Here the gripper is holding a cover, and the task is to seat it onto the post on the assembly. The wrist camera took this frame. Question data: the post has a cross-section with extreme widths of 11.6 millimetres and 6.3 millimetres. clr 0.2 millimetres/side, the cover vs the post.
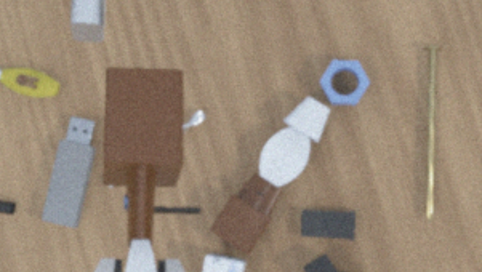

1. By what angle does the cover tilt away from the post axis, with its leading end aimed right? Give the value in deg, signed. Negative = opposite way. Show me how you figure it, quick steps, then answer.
Leading end at [143, 85]
30 mm back along its center line: [140, 227]
If it were straight, that would be at [136, 228]
The difference has a component of 2.9 px right
At about 5.01 px/mm, that's 2.9 / 5.01 = 0.6 mm
Its back end leans asin(0.6 / 30) = 1° that way, so its leading end points left
So: -1
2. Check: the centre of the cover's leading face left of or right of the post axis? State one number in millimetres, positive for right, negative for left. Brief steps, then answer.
Leading end at [143, 85], post at [87, 32]
Gap along the axis ≈ 6.6 mm
Pushed straight on, it lands at [144, 54]
Its miss has a component of 58.0 px right
Scale that way ≈ 4.93 px/mm
Offset = 58.0 / 4.93 = 11.8 mm
So: 11.8
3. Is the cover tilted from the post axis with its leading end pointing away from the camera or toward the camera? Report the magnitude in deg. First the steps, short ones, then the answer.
If it were straight, the cover would be seen about 74° from end-on
It's seen about 71° from end-on
Its back end leans 74 - 71 = 3° toward the camera, so its leading end points away from the camera
So: 3° away
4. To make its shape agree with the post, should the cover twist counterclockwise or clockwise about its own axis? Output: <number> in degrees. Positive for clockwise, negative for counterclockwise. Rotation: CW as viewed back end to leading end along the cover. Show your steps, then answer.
Across its leading end, its midline runs from [105, 83] to [179, 86]
Matched to the post, that would run from [105, 84] to [180, 85]
So it's rolled about 2° clockwise
So: -2
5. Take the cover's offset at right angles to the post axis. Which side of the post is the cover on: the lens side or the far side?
the far side
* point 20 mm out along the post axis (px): [81, 131]
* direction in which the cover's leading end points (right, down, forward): [0.01, -0.96, 0.29]
